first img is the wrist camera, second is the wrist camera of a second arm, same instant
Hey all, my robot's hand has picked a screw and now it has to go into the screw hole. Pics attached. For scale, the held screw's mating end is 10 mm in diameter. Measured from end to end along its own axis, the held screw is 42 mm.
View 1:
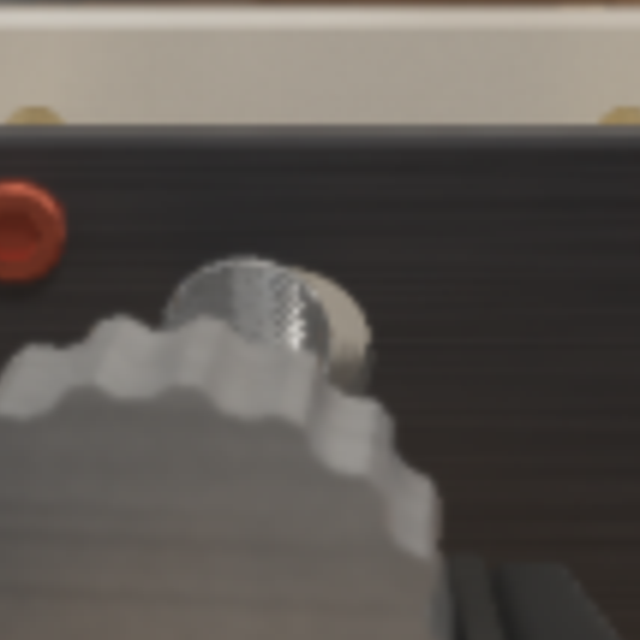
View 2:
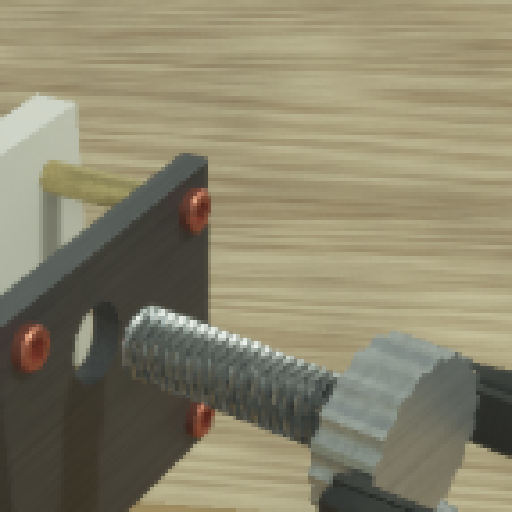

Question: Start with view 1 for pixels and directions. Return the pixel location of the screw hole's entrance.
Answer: x=279, y=357
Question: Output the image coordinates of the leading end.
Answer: x=248, y=337
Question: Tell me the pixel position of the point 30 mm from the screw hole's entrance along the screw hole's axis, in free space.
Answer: x=309, y=548
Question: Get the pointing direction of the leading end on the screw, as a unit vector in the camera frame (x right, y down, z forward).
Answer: [0.13, -0.29, 0.95]
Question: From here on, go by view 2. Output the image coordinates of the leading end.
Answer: x=143, y=340
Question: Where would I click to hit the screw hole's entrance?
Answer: x=97, y=343
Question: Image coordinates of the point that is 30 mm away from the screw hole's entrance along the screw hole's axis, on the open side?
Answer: x=298, y=400
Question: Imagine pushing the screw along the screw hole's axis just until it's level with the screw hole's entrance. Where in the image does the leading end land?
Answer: x=86, y=325
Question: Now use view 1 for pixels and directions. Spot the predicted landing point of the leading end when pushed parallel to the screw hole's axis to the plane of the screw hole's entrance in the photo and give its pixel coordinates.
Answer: x=242, y=293
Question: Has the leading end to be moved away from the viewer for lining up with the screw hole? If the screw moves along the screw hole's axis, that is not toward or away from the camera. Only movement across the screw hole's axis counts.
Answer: Yes
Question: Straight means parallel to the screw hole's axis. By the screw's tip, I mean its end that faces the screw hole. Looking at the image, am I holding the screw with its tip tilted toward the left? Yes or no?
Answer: No
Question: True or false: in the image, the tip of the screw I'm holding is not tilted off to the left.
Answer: True
